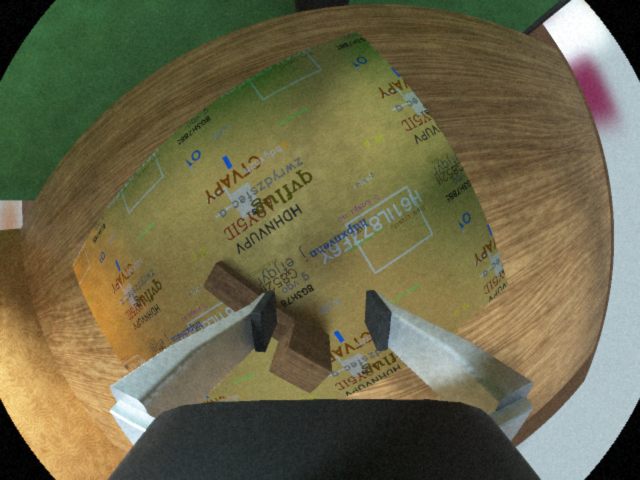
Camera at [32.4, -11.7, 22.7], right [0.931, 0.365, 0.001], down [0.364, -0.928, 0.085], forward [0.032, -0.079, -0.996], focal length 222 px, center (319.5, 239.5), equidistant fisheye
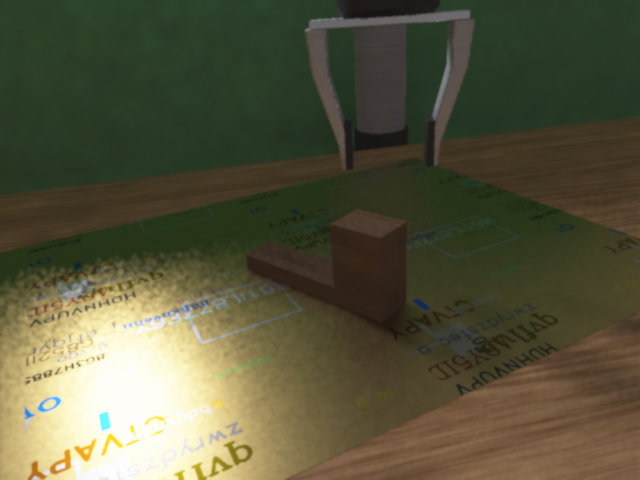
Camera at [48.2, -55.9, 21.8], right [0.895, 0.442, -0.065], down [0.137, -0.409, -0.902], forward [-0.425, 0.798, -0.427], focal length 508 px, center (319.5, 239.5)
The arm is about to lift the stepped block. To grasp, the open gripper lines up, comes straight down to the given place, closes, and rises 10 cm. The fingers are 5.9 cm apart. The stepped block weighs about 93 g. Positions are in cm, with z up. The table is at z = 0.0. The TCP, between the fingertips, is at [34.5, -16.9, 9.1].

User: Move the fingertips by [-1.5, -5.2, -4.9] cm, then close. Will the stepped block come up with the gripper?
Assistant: No

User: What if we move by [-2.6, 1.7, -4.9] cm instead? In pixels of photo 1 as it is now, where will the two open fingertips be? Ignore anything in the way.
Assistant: [265, 257] and [334, 257]

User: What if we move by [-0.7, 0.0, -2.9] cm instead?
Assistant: [275, 291] and [350, 290]
